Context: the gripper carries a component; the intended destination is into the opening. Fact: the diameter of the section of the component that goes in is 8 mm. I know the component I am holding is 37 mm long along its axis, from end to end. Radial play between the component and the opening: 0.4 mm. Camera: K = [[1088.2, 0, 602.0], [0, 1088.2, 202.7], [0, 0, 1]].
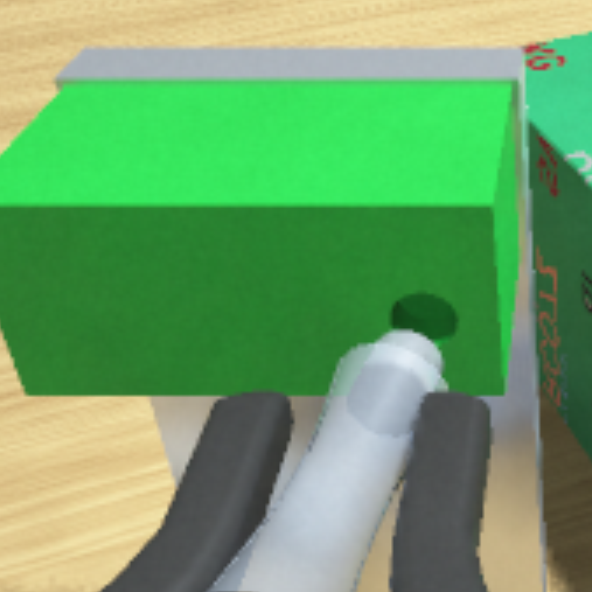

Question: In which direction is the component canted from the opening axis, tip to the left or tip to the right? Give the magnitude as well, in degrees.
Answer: right, 10°
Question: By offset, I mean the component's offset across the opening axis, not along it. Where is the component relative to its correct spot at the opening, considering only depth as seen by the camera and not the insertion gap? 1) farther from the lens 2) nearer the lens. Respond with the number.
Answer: 2
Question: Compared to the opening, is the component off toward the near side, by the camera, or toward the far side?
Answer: Toward the near side, 9 mm.
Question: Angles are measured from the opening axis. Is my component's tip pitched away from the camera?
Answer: No.
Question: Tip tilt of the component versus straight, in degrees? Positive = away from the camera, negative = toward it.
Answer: -4°
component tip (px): [410, 356]
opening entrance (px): [423, 320]
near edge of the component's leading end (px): [415, 332]
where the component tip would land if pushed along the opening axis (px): [431, 264]
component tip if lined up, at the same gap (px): [402, 416]
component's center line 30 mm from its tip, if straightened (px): [359, 577]
